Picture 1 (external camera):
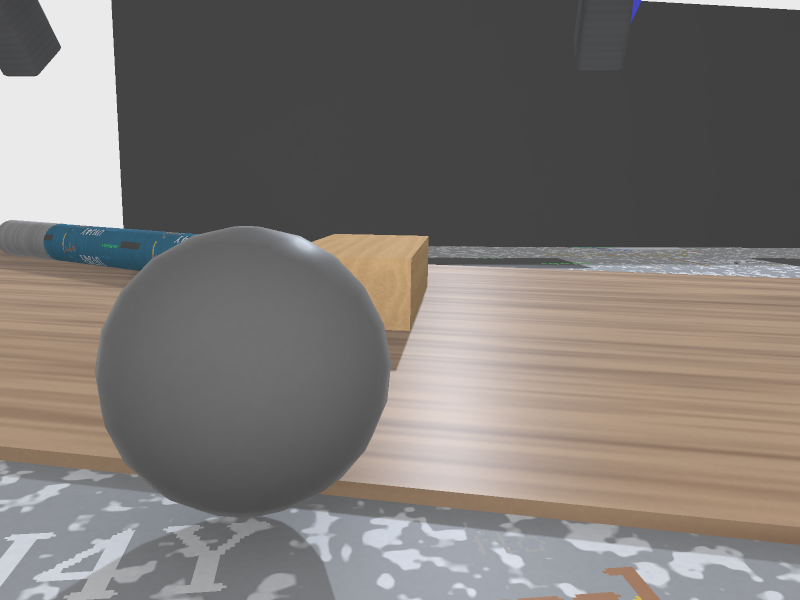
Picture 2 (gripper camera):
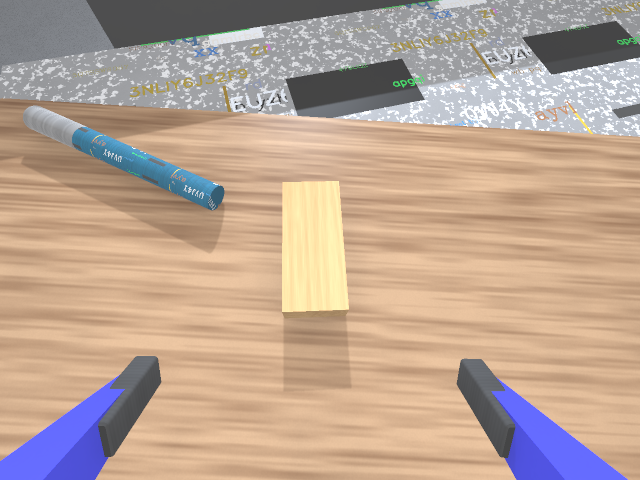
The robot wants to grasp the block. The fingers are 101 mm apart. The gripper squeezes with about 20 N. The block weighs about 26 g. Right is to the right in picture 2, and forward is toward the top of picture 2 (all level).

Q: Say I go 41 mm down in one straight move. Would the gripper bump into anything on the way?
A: No
